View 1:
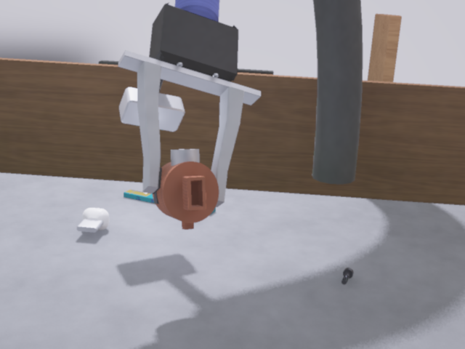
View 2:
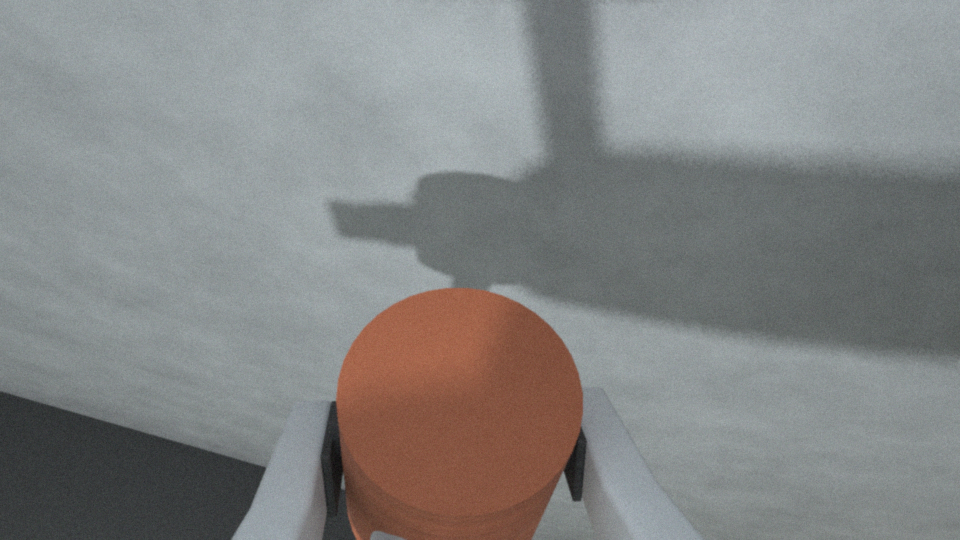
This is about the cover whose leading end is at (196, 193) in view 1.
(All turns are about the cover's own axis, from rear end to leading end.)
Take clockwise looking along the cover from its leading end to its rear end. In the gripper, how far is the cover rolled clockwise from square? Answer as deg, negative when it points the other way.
-15
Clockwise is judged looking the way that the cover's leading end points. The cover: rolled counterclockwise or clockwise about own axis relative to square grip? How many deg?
Clockwise, 15°
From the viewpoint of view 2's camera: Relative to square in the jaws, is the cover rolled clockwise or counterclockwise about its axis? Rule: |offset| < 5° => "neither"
Clockwise
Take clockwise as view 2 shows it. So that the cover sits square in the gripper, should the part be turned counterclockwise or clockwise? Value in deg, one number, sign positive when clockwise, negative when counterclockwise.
-15
